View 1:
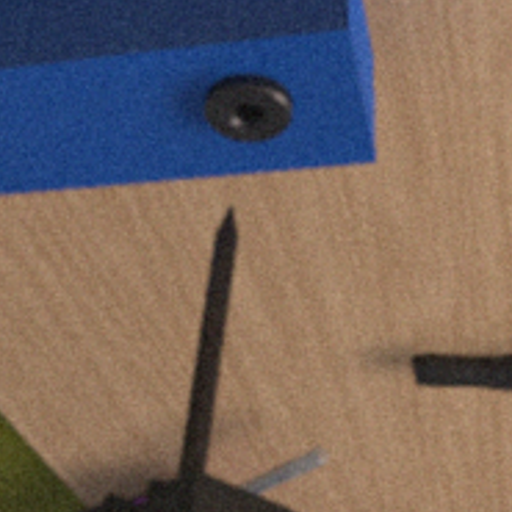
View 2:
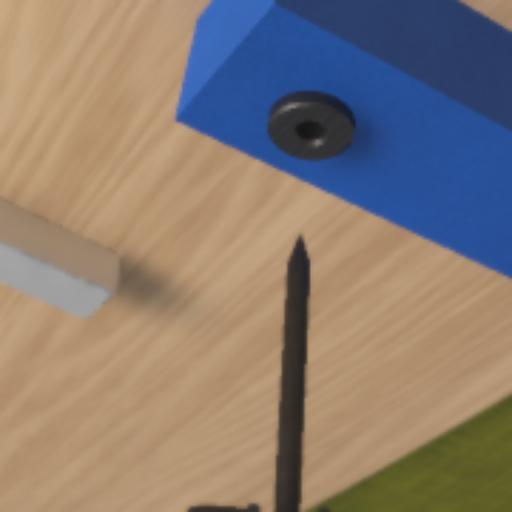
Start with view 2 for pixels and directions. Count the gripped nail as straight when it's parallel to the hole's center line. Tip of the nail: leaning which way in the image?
Left
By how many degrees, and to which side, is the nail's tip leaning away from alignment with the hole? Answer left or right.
3 degrees, left
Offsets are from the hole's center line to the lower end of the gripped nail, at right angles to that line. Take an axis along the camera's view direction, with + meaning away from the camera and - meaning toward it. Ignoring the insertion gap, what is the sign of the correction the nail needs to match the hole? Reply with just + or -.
-
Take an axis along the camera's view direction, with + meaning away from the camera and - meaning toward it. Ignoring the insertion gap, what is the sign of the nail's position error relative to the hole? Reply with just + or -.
+
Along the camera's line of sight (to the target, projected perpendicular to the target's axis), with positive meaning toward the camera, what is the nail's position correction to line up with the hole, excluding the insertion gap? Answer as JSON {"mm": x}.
{"mm": 2}
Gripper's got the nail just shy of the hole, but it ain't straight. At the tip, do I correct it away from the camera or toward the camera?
Away
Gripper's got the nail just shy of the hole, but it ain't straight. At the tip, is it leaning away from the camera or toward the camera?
Toward
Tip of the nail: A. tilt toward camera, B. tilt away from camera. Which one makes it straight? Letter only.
B
